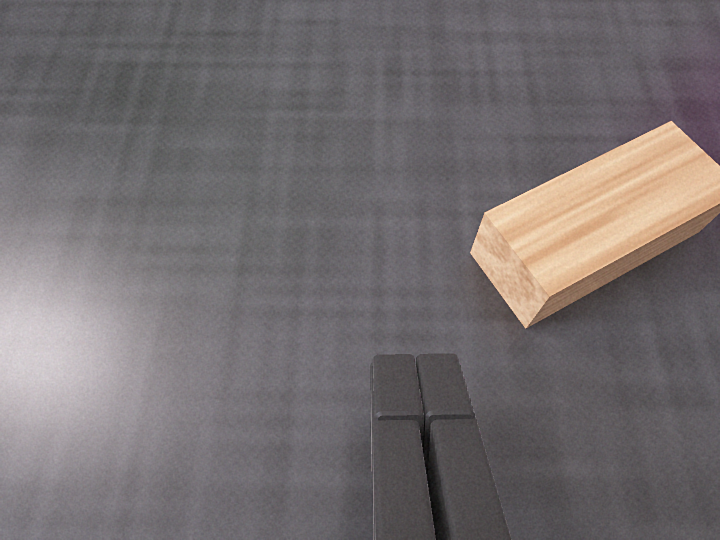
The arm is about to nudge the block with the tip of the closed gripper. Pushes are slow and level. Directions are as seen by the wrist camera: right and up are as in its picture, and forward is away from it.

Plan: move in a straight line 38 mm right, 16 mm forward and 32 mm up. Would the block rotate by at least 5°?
No
